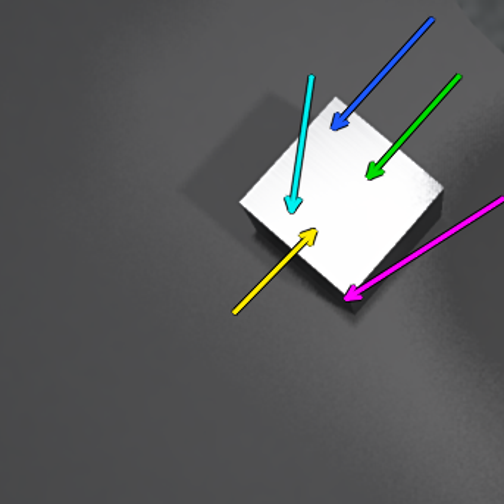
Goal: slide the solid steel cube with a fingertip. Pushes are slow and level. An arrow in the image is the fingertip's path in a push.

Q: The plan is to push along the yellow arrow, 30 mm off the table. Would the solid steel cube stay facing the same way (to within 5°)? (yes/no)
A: yes
